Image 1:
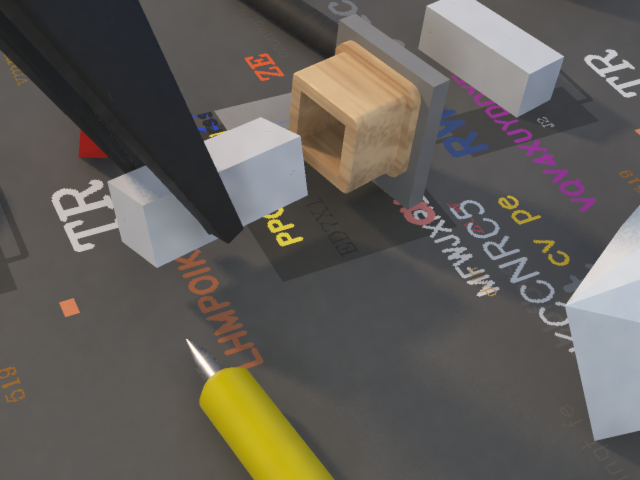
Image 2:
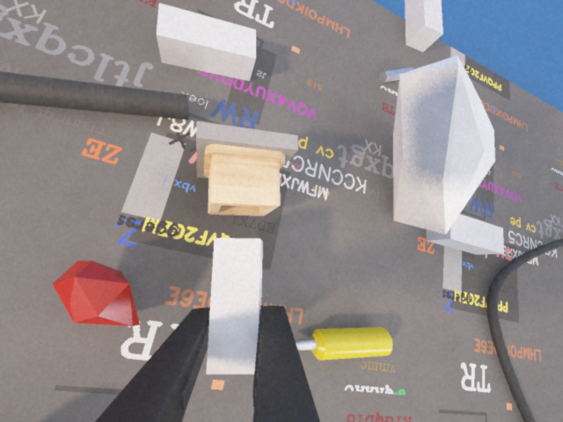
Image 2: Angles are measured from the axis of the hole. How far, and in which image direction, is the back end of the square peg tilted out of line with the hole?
1.9° to the left
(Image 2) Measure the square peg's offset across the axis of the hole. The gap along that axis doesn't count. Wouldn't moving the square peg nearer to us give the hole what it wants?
Yes
